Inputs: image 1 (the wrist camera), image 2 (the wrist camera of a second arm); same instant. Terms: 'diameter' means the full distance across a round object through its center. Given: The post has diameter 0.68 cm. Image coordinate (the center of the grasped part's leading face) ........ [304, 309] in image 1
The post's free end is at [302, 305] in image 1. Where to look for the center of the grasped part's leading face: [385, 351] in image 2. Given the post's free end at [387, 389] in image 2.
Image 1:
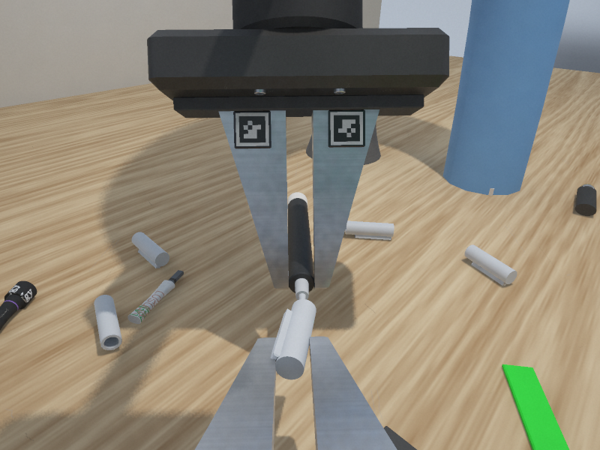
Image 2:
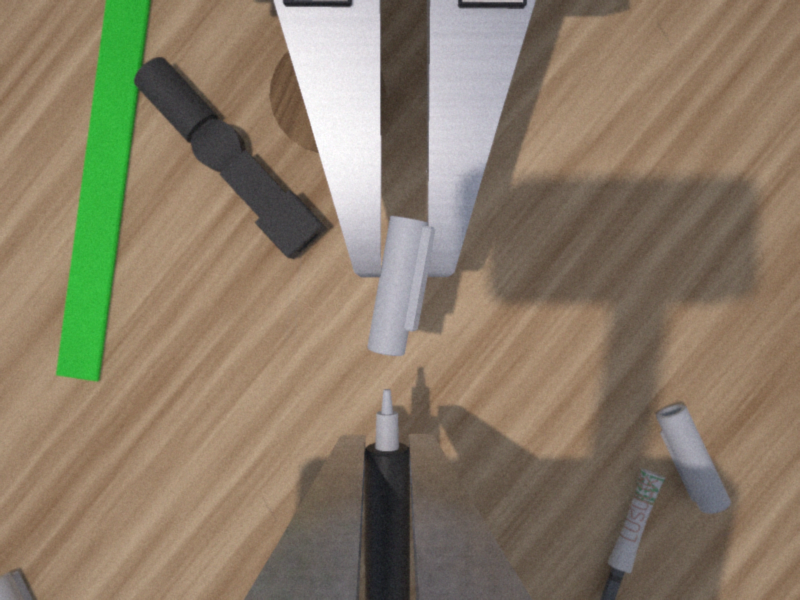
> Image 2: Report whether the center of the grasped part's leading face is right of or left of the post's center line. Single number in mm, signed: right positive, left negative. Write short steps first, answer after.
Leading end at [385, 351], post at [387, 389]
Gap along the axis ≈ 12.1 mm
Pushed straight on, it lands at [386, 394]
Its miss has a component of 1.1 px left
Scale that way ≈ 3.55 px/mm
Offset = 1.1 / 3.55 = 0.3 mm
Answer: -0.3
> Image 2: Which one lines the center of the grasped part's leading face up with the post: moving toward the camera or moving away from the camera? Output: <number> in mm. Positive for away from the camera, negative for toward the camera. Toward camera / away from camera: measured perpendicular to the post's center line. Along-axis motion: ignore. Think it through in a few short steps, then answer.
Image 2: leading end at [385, 351], post at [387, 389]
Image 1: leading end at [304, 309], post at [302, 305]
Let g be the gap along the axis, d the offset away from image 2's camera, and s the offset to the right in image 2
s ≈ -0.3 mm
In image 2 it looks 10.4 mm out along the axis: 0.98 g + 0.2 d = 10.4
In image 1 it looks 1.8 mm out along the axis: 0.61 g + 0.79 d - 0.03 s = 1.8
Solving: g = 12.0 mm, d = -7.0 mm
Answer: 7.0
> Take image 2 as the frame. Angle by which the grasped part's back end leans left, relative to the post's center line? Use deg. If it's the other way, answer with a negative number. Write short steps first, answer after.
Leading end at [385, 351]
30 mm back along its center line: [405, 243]
If it were straight, that would be at [385, 241]
The difference has a component of 19.6 px right
At about 3.7 px/mm, that's 19.6 / 3.7 = 5.3 mm
Its back end leans asin(5.3 / 30) = 10° that way, so its leading end points left
Answer: -10
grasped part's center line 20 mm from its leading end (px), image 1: [296, 338]
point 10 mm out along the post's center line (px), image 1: [303, 319]
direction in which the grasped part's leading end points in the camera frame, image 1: [0.15, -0.40, 0.90]
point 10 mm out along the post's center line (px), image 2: [386, 355]
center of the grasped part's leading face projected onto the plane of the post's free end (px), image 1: [303, 292]
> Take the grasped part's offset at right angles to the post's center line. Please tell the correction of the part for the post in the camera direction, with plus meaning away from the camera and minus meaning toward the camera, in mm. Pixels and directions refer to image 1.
+7.0 mm
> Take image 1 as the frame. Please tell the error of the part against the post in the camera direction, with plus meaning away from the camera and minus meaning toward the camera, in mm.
-7.0 mm
